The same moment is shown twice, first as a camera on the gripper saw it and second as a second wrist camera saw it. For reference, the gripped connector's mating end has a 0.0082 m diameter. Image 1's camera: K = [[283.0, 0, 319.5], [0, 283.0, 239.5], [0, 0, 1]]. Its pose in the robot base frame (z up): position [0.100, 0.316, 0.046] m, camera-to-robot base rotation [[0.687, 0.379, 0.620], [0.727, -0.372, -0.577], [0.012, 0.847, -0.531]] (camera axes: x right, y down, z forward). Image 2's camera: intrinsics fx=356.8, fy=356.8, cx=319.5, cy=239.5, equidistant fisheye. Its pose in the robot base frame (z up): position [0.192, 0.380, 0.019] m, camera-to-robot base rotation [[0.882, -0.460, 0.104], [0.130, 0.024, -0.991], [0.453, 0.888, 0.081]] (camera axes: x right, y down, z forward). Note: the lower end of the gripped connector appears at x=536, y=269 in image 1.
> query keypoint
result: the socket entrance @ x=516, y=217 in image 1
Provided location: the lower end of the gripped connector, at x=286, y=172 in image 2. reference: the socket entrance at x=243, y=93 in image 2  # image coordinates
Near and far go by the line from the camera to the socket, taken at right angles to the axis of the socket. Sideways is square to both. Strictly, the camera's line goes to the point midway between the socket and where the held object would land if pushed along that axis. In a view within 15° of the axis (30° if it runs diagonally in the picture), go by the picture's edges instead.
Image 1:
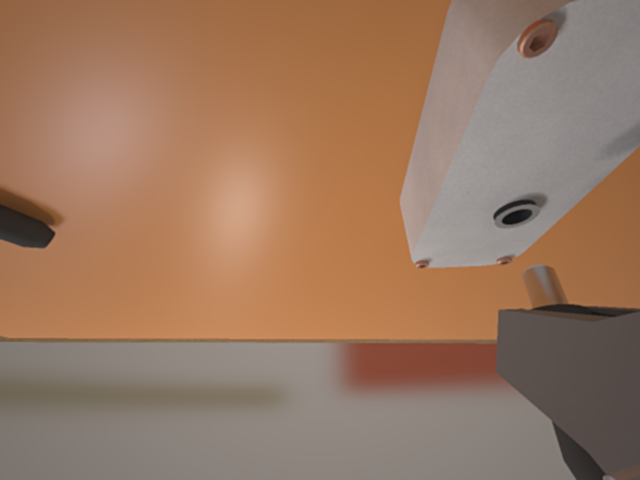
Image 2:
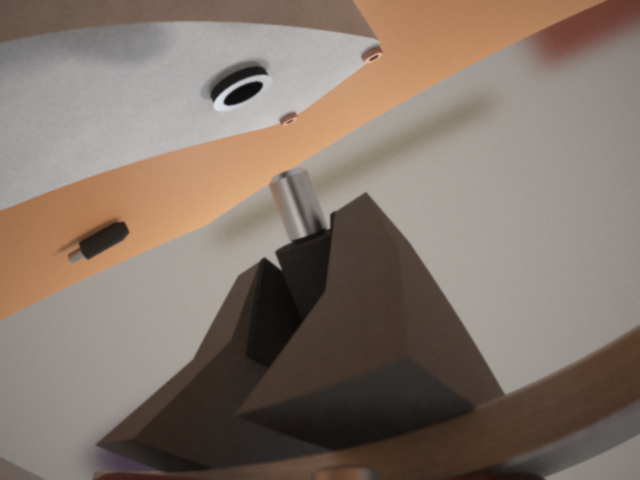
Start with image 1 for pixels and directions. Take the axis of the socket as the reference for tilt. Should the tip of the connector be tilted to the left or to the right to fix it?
The tip should be tilted to the left.
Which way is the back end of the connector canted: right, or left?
It's canted left.
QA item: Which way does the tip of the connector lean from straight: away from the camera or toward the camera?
The tip leans 6.5° away from the camera.
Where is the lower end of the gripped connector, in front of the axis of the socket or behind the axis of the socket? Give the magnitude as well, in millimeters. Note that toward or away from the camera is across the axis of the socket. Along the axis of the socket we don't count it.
behind, 0.7 mm
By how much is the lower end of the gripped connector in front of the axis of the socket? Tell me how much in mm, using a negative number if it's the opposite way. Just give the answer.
-0.7
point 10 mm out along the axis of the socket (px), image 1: x=529, y=243
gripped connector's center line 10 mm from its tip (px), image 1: x=548, y=301
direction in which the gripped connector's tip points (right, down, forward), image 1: [0.11, -0.82, 0.57]
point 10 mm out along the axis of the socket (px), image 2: x=264, y=135
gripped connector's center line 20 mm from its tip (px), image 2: x=320, y=266
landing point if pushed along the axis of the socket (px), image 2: x=246, y=94
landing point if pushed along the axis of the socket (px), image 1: x=513, y=219
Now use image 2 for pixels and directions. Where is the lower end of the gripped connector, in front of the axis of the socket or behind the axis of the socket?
behind
